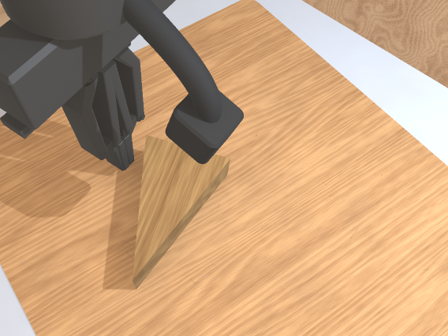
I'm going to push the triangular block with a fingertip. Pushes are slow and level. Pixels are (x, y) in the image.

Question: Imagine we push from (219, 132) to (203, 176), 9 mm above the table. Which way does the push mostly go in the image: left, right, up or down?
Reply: down

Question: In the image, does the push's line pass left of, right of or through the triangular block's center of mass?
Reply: Right of it

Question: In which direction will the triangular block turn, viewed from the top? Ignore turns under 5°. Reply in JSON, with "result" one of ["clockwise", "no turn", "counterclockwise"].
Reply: {"result": "clockwise"}
